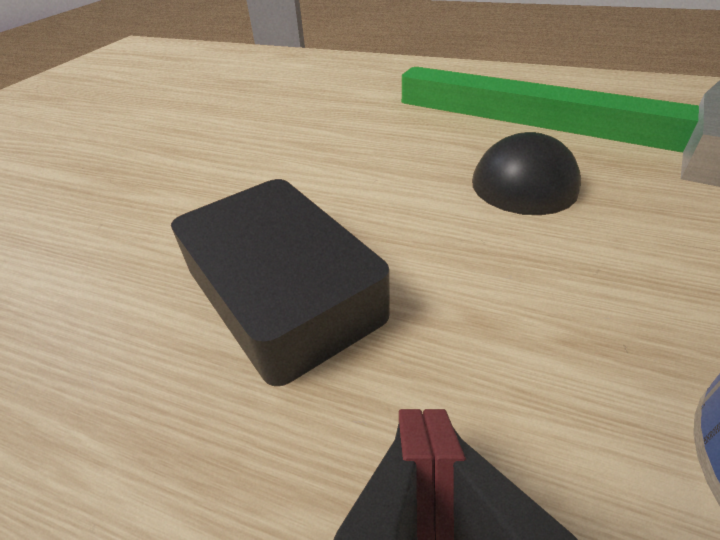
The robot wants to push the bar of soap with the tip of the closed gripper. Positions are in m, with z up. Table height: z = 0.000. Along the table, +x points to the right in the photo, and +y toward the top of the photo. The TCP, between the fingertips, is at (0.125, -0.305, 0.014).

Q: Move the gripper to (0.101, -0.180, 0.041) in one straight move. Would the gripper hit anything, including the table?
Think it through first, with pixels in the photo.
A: Path of the gripper's tip: (422, 448) to (342, 142)
Height above the table: 0.014 m to 0.041 m
After 0.054 m, a finger hits the bar of soap at (363, 289).
Answer: Yes.

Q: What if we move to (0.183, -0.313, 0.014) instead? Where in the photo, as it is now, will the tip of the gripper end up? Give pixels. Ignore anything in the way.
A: (656, 474)

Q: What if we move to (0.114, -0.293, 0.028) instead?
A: (381, 385)

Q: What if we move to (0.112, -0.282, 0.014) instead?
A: (372, 377)

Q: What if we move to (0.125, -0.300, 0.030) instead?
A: (423, 400)
